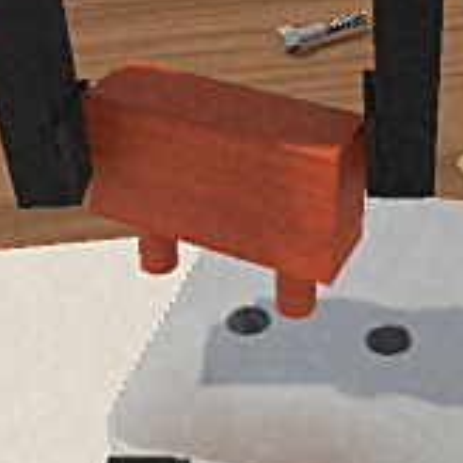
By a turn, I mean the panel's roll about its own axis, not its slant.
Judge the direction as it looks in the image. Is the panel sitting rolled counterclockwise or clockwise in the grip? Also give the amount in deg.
clockwise, 21°
